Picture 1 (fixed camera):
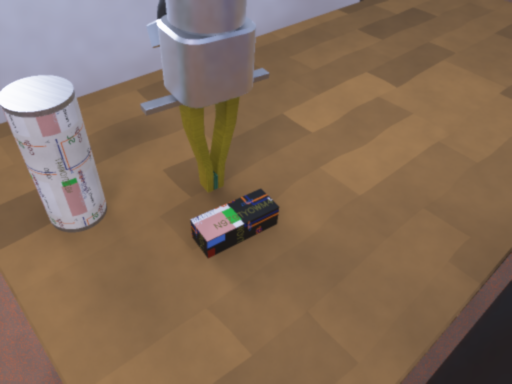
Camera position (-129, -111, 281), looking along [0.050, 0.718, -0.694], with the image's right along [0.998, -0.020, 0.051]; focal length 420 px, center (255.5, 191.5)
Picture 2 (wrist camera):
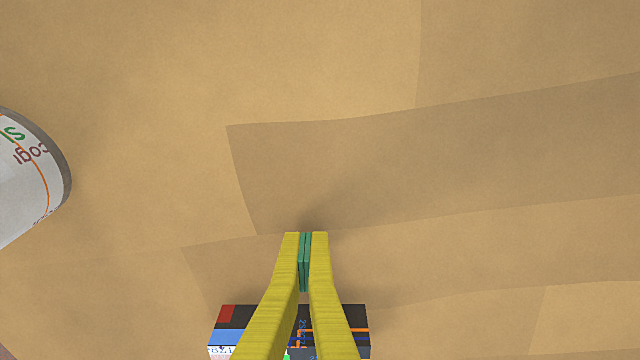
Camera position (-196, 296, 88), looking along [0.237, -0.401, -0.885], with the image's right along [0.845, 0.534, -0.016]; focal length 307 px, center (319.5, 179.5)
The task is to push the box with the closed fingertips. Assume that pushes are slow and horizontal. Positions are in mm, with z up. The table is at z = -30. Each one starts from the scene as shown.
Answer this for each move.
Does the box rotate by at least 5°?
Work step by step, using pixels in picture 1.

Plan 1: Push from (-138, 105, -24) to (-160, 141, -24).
Center of mass: (235, 221)
Path: (222, 271) to (200, 238)
Looking along the push, its line passes 36 mm left of the center of mass.
Pushing on the left turns it clockwise.
Answer: Yes

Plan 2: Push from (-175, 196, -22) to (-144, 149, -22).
Center of mass: (235, 221)
Path: (189, 195) to (217, 230)
Looking along the push, its line passes 18 mm right of the center of mass.
Pushing on the right turns it counterclockwise.
Answer: Yes

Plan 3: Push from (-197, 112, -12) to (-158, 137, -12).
Center of mass: (235, 221)
Path: (154, 254) to (201, 233)
The line of the push goes through the center of mass.
That leaves almost no lever to turn it.
Answer: No

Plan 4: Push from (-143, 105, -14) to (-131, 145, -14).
Center of mass: (235, 221)
Path: (217, 263) to (232, 228)
The line of the push goes through the center of mass.
The fingertip meets that side 50° from head-on, so it slides along it, and the force ends up left of the center of mass.
That turns it clockwise.
Answer: Yes

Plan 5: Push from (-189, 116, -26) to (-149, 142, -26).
Center of mass: (235, 221)
Path: (165, 260) to (212, 238)
The line of the push goes through the center of mass.
That leaves almost no lever to turn it.
Answer: No
